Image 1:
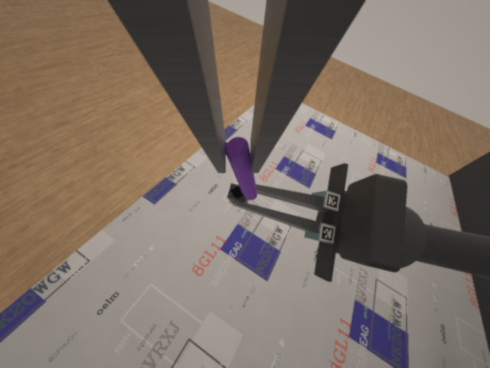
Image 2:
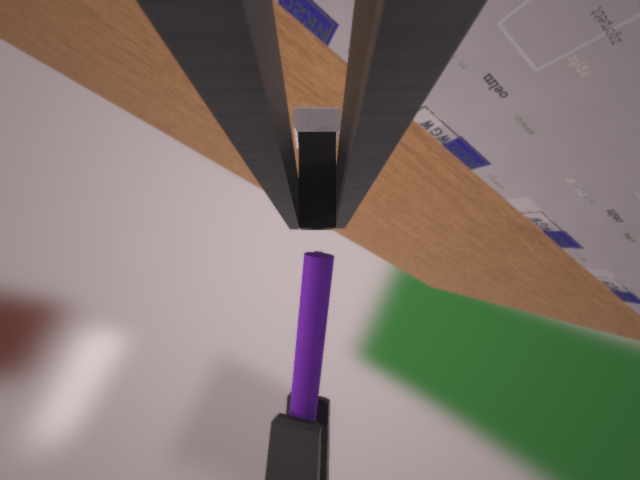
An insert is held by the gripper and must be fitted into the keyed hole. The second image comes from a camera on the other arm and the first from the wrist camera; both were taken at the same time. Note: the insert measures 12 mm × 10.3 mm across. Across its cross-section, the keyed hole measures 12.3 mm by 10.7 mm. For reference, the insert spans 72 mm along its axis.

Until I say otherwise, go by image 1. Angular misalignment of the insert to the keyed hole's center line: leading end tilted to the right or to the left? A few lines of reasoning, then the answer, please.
Leading end at (251, 194)
50 mm back along its center line: (243, 167)
If it were straight, that would be at (252, 178)
The difference has a component of 9.1 px to the left
At about 1.79 px/mm, that's 9.1 / 1.79 = 5.1 mm
Its rear end leans asin(5.1 / 50) = 6° that way, so its leading end points to the right
Final answer: Right

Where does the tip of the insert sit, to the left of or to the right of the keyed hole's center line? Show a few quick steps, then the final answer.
Leading end at (251, 194), keyed hole at (238, 192)
Gap along the axis ≈ 9.2 mm
Pushed straight in, it lands at (250, 196)
Its miss has a component of 12.9 px to the right
Scale that way ≈ 1.16 px/mm
Offset = 12.9 / 1.16 = 11.1 mm
Final answer: Right

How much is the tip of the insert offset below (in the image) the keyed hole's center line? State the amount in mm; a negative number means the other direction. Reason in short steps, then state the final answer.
Leading end at (251, 194), keyed hole at (238, 192)
Gap along the axis ≈ 9.2 mm
Pushed straight in, it lands at (250, 196)
Its miss has a component of 3.9 px toward the bottom of the picture
Scale that way ≈ 1.14 px/mm
Offset = 3.9 / 1.14 = 3.4 mm
Final answer: 3.4

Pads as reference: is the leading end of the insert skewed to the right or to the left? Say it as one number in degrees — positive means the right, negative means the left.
8

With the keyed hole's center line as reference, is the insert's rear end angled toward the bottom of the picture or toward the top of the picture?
Up

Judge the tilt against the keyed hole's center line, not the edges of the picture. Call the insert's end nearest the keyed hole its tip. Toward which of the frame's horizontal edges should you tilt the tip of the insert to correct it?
Toward the top edge

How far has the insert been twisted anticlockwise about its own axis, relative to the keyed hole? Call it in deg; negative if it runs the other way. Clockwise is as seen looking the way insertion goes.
0

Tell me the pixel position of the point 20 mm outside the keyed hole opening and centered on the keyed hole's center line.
(236, 187)

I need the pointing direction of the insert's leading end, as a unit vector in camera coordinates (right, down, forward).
[0.13, 0.31, 0.94]

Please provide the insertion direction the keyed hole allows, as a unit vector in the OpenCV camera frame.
[0.03, 0.19, 0.98]

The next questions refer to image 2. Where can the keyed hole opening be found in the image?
(316, 229)

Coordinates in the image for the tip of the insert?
(319, 254)

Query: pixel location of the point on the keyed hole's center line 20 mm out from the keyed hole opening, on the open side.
(317, 280)

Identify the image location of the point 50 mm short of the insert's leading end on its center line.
(305, 385)

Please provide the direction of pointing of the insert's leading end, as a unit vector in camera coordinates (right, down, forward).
[0.10, -0.98, -0.17]

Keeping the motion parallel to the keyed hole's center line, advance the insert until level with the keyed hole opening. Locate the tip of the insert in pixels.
(319, 227)

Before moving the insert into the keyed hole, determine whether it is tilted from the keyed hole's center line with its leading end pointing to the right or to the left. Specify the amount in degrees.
Right, 6°

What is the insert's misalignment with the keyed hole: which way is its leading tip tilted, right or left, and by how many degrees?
Right, 6 degrees
